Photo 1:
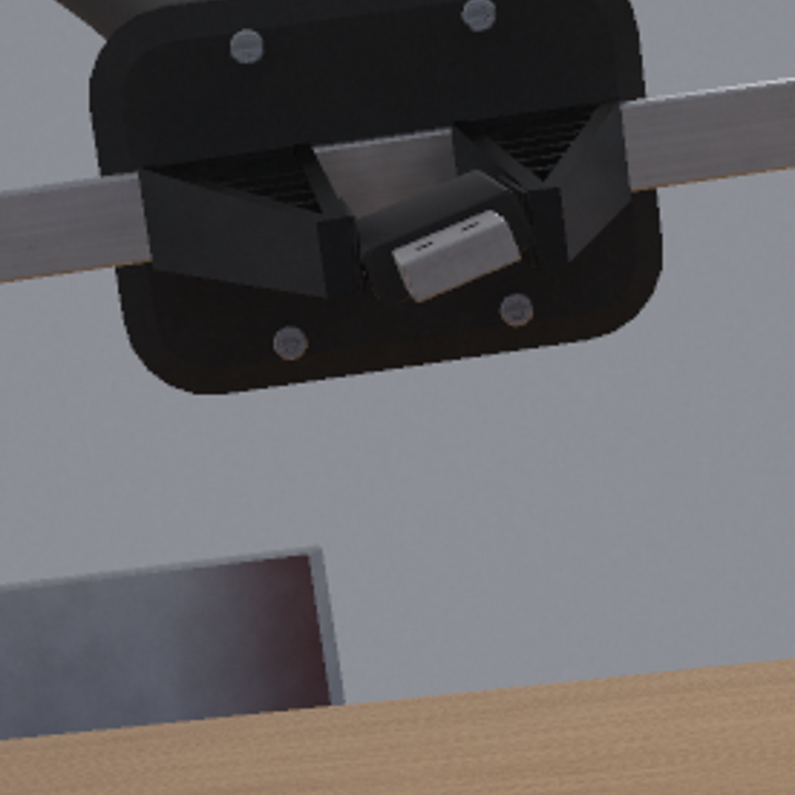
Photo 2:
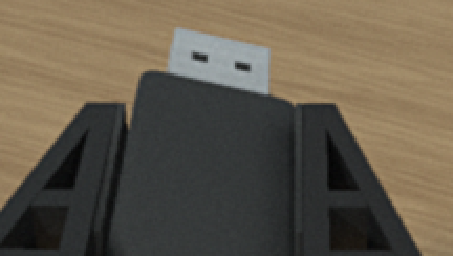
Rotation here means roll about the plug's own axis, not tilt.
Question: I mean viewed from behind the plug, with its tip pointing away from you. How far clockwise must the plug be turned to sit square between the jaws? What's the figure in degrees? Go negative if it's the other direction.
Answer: -15
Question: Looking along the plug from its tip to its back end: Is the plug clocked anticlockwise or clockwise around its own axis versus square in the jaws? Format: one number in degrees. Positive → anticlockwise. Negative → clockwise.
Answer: 15
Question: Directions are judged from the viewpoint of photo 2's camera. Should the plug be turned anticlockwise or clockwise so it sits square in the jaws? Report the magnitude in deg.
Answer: 15° anticlockwise
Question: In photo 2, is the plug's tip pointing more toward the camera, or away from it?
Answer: away
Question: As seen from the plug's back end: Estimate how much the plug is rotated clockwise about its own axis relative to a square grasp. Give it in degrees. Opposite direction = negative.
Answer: 15
